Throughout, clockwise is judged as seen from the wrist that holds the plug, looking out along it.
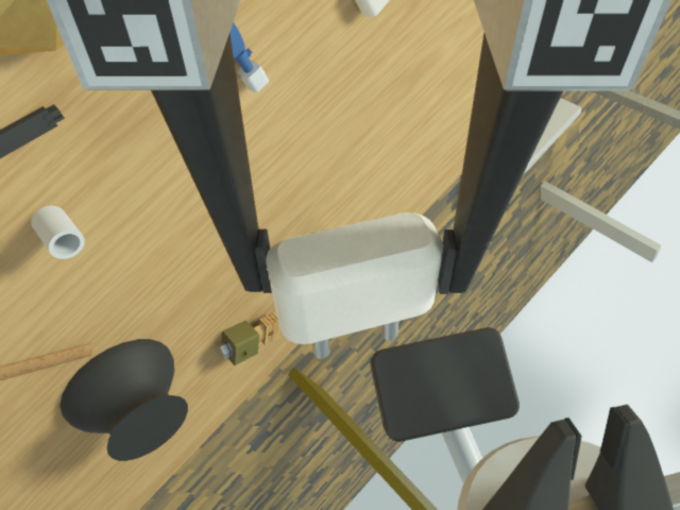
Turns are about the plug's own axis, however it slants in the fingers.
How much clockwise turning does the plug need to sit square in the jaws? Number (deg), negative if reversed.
17
